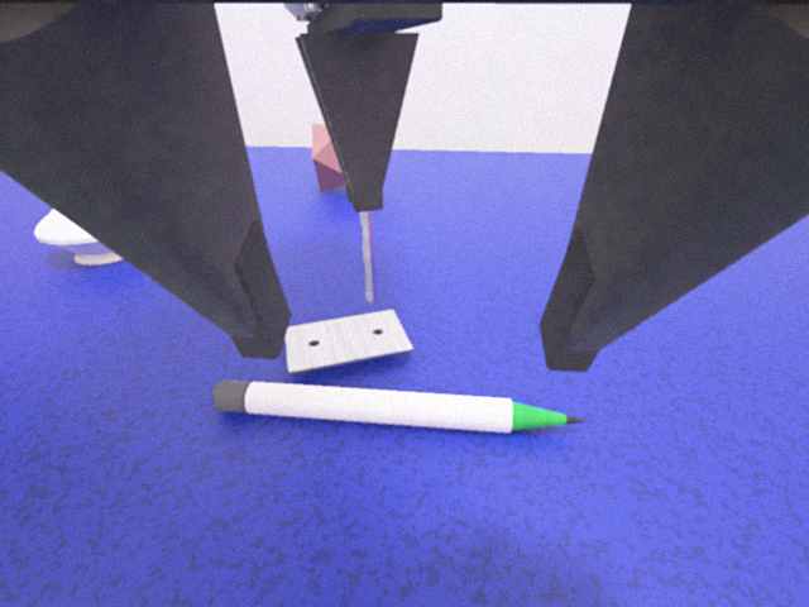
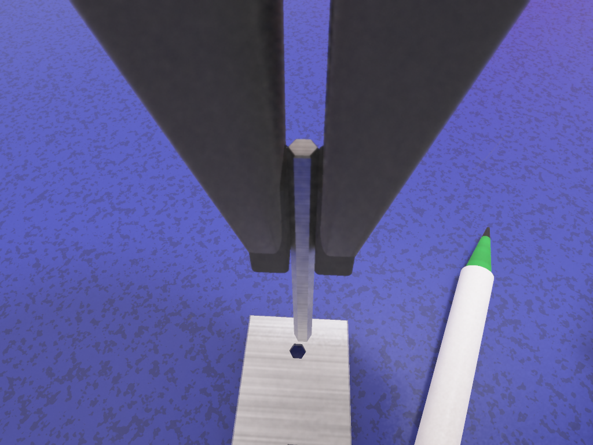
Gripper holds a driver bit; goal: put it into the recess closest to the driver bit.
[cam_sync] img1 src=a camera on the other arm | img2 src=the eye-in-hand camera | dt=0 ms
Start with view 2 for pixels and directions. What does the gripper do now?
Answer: Shift the driver bit 1.3 mm left and 1.9 mm away from the camera. Then push it straight in.
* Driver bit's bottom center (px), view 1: [371, 299]
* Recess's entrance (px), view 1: [377, 331]
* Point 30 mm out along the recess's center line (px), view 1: [373, 266]
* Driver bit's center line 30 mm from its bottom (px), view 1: [367, 226]
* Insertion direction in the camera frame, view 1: [0.02, 0.86, 0.51]
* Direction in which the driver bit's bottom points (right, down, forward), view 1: [0.02, 0.87, 0.49]
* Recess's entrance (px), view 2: [297, 351]
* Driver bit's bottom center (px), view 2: [302, 334]
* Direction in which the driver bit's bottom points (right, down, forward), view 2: [0.01, 0.64, 0.77]
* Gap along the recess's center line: 16.7 mm
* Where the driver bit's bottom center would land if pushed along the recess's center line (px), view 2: [302, 357]
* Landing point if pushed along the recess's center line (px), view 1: [374, 334]
